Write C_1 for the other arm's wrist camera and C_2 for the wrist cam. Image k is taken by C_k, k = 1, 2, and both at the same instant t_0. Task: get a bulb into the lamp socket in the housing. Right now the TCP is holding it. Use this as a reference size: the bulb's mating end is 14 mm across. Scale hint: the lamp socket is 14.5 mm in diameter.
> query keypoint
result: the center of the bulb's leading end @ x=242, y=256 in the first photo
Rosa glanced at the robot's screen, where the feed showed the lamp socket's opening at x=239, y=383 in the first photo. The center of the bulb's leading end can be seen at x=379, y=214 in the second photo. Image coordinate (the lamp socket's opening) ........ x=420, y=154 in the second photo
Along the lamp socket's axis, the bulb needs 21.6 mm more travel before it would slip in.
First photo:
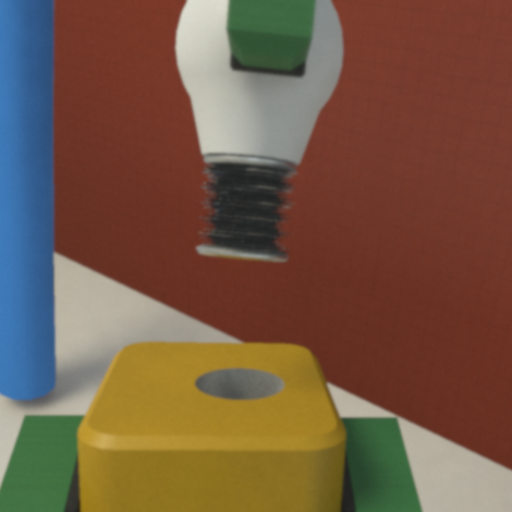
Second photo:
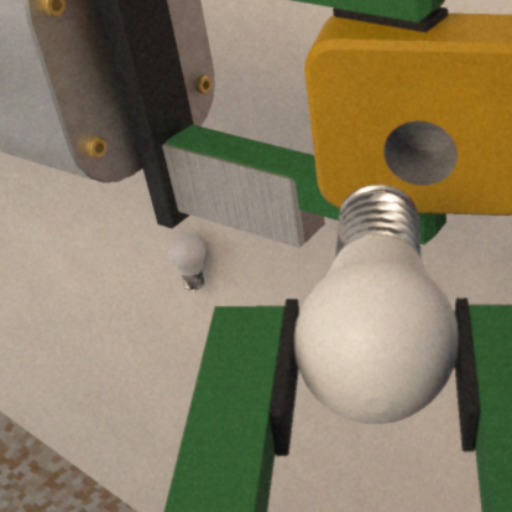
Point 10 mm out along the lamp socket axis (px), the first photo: x=241, y=323
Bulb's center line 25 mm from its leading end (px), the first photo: x=257, y=80
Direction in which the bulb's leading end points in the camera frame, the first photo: [-0.09, 0.99, 0.14]
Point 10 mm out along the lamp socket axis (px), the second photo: x=415, y=181
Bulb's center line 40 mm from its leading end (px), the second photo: x=376, y=401
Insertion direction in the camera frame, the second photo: [0.06, -0.57, 0.82]
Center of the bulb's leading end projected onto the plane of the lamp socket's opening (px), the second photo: x=394, y=152
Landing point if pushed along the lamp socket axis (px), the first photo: x=239, y=394

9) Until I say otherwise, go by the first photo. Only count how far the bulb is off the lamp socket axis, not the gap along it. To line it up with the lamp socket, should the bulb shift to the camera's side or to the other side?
the other side

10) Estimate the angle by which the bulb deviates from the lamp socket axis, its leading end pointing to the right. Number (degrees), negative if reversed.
-3

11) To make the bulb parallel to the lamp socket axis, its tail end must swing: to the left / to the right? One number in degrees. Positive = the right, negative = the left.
-3

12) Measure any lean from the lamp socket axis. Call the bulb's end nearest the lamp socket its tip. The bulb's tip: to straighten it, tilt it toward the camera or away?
Away, by 8°.

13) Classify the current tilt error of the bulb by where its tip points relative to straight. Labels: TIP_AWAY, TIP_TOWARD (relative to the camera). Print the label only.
TIP_TOWARD

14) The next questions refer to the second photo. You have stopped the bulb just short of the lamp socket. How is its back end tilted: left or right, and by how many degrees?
Right, 8°

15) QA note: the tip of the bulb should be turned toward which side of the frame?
Right
